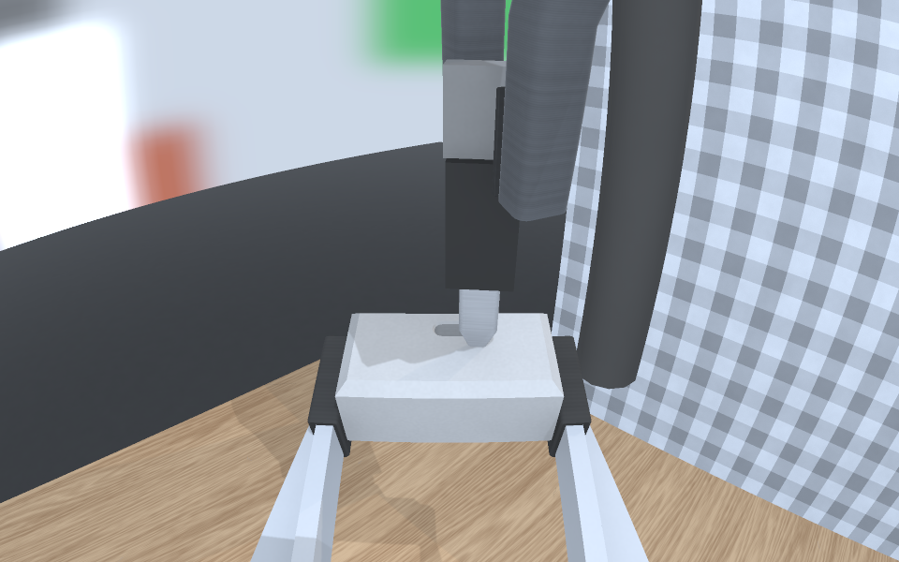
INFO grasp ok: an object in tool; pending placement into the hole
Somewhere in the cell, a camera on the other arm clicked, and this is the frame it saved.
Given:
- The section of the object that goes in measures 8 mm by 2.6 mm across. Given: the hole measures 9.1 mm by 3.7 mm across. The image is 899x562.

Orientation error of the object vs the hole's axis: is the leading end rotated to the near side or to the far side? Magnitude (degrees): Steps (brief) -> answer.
Leading end at [477, 344]
50 mm back along its center line: [486, 105]
If it were straight, that would be at [487, 114]
The difference has a component of 10.8 px to the far side
At about 2.02 px/mm, that's 10.8 / 2.02 = 5.3 mm
Its tail end leans asin(5.3 / 50) = 6° that way, so its leading end points to the near side
=> 6° to the near side
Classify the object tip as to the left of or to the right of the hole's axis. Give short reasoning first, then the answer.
Leading end at [477, 344], hole at [455, 328]
Gap along the axis ≈ 0.2 mm
Pushed straight in, it lands at [477, 345]
Its miss has a component of 22.6 px right
Scale that way ≈ 4.64 px/mm
Offset = 22.6 / 4.64 = 4.9 mm
=> Right
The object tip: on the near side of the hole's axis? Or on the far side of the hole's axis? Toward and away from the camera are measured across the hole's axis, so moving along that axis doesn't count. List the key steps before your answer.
Leading end at [477, 344], hole at [455, 328]
Gap along the axis ≈ 0.2 mm
Pushed straight in, it lands at [477, 345]
Its miss has a component of 16.2 px to the near side
Scale that way ≈ 3.3 px/mm
Offset = 16.2 / 3.3 = 4.9 mm
=> Near side
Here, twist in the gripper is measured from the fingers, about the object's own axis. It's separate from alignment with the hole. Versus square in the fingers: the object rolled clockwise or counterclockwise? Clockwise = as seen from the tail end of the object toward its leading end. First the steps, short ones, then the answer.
Across its leading end, its midline runs from [468, 344] to [486, 345]
Square in the fingers, that would run from [468, 347] to [485, 342]
So it's rolled about 26° clockwise
=> Clockwise
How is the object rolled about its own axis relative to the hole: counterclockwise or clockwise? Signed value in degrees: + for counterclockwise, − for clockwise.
-5
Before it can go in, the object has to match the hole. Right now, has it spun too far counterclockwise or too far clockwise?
clockwise
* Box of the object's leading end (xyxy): [468, 342, 486, 347]
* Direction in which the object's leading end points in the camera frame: [0.00, 0.84, 0.54]
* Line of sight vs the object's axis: 50°
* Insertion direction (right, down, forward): [0.00, 0.78, 0.63]
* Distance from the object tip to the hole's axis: 6.9 mm
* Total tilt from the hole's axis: 6°
